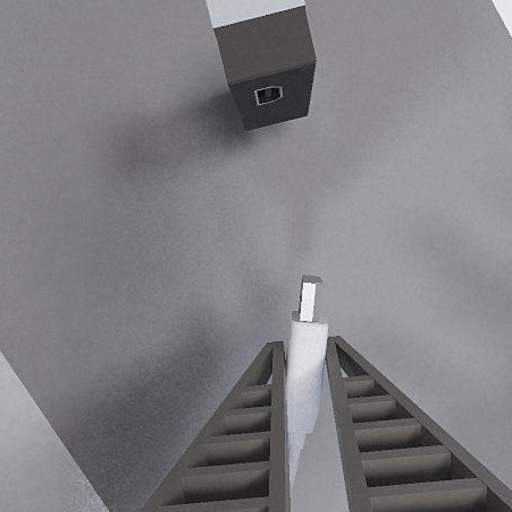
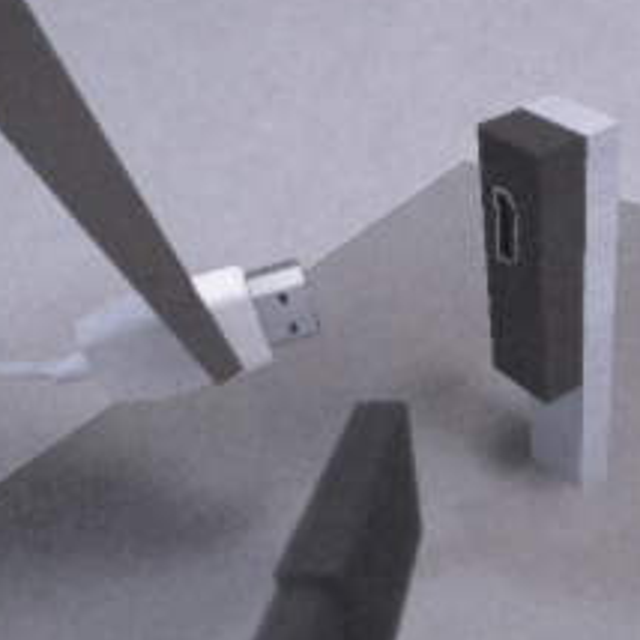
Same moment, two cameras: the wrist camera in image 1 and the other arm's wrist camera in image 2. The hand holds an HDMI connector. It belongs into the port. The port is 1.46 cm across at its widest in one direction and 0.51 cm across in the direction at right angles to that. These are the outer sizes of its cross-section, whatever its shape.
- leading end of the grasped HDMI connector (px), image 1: (312, 278)
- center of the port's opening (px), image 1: (269, 95)
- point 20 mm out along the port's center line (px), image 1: (289, 182)
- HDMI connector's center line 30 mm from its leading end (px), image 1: (300, 403)
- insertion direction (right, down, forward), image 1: [-0.23, -0.96, -0.13]
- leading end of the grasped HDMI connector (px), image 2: (311, 299)
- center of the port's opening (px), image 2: (506, 228)
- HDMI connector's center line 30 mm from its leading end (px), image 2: (126, 353)
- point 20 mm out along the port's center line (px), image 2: (422, 266)
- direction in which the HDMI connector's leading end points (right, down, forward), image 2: [0.92, -0.31, 0.24]
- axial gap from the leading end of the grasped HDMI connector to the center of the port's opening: 42.4 mm
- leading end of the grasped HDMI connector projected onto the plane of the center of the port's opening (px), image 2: (505, 213)
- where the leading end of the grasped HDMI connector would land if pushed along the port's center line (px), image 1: (268, 92)

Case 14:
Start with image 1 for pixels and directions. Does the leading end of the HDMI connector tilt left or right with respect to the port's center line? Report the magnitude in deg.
right, 19°

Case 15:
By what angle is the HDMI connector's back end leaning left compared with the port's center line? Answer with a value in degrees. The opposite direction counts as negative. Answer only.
19

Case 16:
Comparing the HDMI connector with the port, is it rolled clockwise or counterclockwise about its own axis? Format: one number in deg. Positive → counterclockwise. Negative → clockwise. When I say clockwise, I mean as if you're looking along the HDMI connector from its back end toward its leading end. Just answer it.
0

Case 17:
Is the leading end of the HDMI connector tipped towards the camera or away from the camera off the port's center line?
towards

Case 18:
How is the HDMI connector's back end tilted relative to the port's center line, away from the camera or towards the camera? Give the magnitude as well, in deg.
away, 4°

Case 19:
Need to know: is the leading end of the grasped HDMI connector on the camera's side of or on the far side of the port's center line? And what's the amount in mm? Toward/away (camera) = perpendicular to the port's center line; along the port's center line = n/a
camera's side, 3.3 mm

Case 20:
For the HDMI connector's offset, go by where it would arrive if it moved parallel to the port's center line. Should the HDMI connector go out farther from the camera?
Yes

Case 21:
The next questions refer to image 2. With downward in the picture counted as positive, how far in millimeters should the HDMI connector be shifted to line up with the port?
+2.7 mm

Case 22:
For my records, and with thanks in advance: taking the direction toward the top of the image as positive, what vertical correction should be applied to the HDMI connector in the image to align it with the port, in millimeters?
-2.7 mm
